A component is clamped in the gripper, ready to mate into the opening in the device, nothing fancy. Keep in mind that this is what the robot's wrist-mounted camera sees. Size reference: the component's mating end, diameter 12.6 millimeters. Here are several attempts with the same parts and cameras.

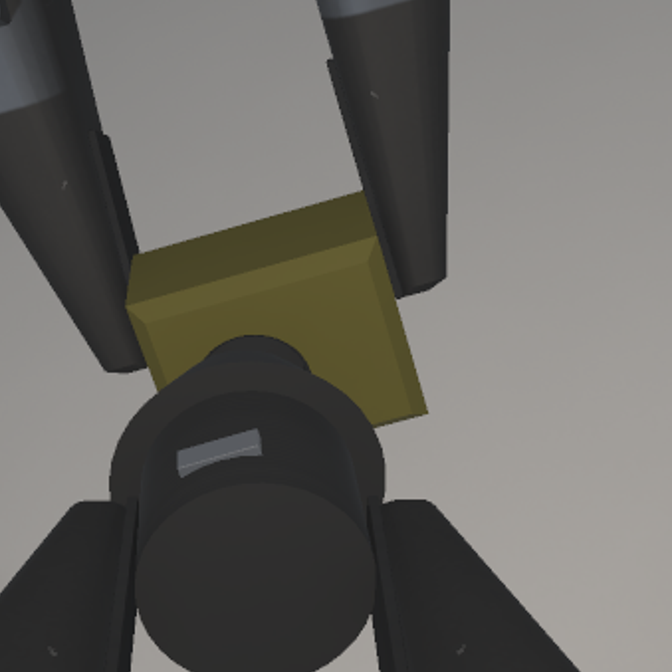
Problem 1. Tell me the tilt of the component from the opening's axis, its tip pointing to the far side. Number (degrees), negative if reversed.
1

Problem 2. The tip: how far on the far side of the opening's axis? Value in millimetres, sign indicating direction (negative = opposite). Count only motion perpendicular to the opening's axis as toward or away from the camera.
-1.2
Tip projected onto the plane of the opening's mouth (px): (240, 379)
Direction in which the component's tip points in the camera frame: [-0.04, -0.30, 0.95]
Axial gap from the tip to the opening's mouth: 1.9 mm

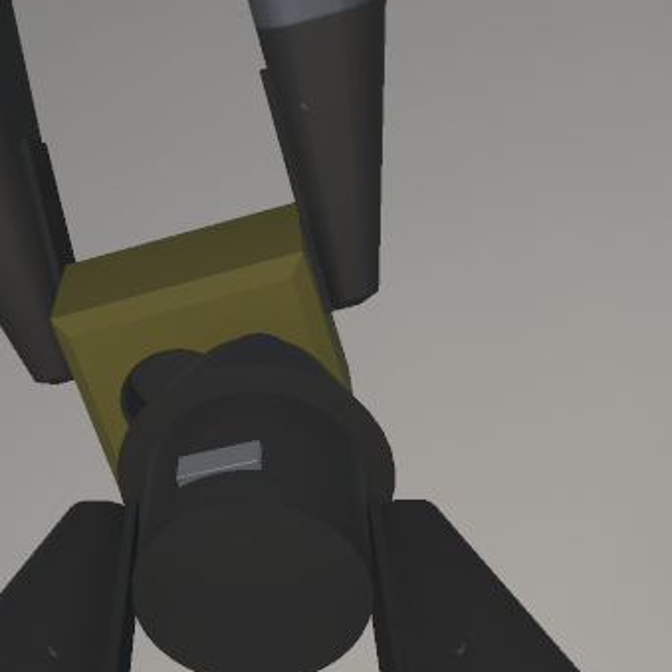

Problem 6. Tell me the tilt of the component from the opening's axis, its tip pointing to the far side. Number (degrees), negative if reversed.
-4

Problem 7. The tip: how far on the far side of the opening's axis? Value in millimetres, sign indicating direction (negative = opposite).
-5.6
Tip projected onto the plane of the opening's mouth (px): (259, 362)
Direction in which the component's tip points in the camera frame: [0.04, -0.41, 0.91]
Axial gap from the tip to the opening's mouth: 0.5 mm
